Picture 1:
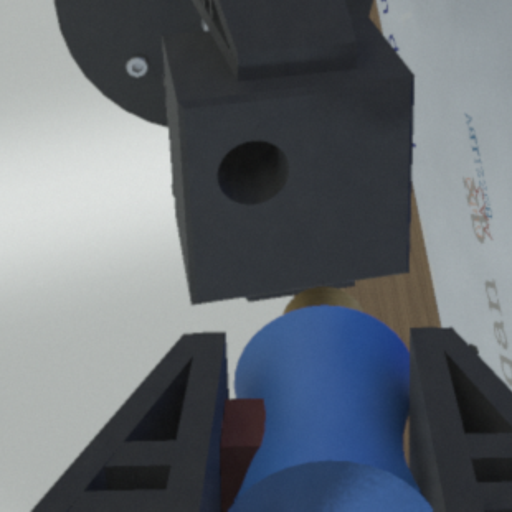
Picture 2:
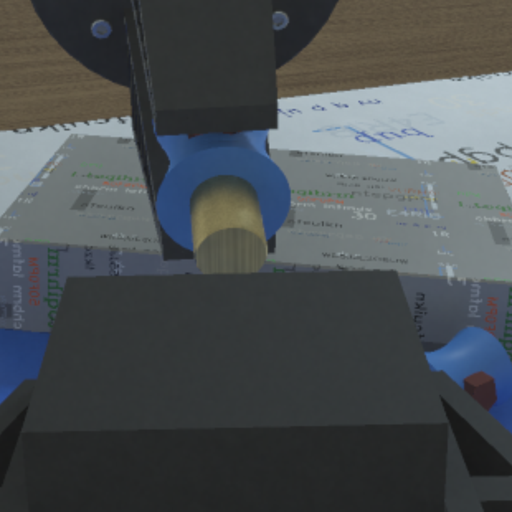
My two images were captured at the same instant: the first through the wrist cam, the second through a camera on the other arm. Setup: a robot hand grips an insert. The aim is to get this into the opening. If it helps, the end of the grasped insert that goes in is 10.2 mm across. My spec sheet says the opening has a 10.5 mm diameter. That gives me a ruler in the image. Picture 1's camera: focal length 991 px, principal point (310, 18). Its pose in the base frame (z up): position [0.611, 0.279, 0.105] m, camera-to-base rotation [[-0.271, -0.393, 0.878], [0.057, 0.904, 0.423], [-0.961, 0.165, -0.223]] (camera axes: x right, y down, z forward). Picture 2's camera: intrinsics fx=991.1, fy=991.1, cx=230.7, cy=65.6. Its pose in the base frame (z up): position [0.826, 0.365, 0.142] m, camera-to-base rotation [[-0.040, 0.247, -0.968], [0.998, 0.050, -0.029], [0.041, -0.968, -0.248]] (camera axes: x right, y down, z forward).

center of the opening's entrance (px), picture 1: (253, 173)
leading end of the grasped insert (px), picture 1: (323, 321)
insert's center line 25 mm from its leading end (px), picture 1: (327, 473)
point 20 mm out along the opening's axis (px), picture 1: (280, 251)
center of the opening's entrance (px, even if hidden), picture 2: (188, 354)
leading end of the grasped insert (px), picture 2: (231, 255)
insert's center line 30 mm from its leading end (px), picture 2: (214, 135)
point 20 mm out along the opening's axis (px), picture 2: (193, 264)
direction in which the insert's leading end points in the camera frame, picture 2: [0.09, 0.49, -0.87]
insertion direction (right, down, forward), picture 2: [0.01, 0.30, -0.96]
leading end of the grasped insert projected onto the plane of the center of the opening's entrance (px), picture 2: (233, 380)
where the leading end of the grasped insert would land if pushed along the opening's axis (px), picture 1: (278, 198)
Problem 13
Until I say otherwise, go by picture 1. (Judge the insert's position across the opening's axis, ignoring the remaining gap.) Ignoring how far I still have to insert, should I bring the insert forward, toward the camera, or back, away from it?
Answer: I should bring it forward.
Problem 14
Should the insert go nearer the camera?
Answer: Yes
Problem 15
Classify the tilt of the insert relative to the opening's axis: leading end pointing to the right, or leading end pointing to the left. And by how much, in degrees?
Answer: right, 11 degrees
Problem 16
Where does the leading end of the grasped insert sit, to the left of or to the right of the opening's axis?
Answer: right
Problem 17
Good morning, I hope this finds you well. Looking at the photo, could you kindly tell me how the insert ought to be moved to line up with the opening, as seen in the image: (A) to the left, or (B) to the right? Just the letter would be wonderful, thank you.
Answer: A
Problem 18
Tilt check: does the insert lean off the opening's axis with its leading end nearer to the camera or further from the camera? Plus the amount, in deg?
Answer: further, 8 degrees
